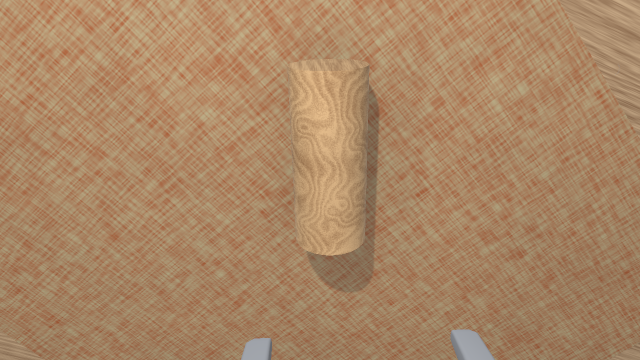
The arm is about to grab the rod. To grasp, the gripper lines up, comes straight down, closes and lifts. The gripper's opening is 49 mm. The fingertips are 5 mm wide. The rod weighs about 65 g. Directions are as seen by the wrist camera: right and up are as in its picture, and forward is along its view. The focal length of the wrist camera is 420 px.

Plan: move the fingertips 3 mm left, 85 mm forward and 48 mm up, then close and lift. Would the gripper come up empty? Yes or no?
Yes

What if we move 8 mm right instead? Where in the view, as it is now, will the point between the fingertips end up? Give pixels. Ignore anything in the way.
(389, 338)
